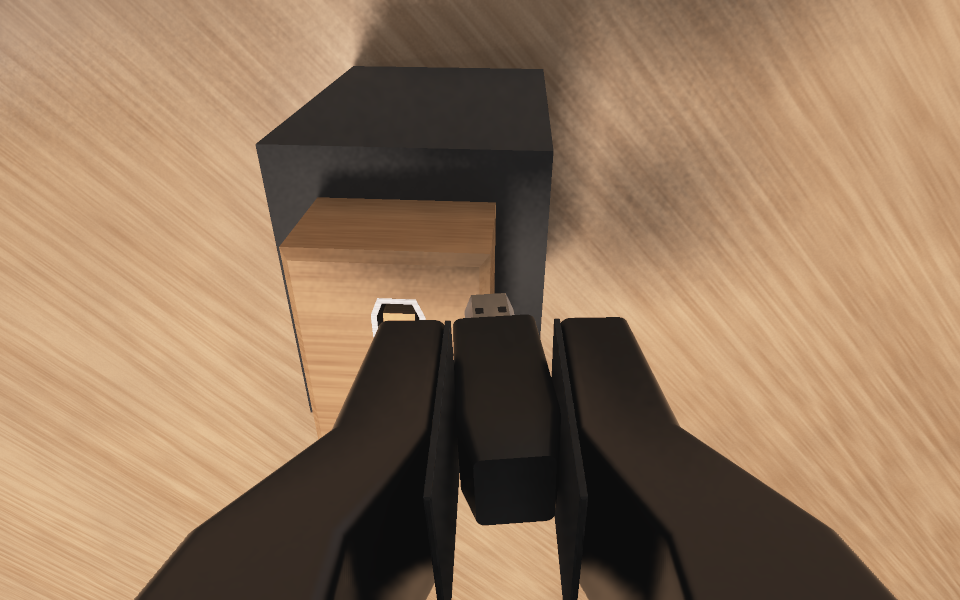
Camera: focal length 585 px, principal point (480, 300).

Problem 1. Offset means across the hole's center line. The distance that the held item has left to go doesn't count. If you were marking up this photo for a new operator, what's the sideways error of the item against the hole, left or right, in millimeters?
Right, 15.6 mm

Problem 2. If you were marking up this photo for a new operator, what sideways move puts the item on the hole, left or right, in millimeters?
Left, 15.6 mm

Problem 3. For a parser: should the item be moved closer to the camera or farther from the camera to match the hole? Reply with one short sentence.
It should be moved farther from the camera.

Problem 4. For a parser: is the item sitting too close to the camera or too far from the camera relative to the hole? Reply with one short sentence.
It is too close to the camera.

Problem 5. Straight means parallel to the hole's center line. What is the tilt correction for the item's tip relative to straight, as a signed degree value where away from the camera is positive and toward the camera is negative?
-6°

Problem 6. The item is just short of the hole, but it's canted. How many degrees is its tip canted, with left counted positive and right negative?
+6°

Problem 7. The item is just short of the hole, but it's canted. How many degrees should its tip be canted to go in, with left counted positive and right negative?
-6°

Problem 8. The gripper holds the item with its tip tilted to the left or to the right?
The tip is tilted to the left.
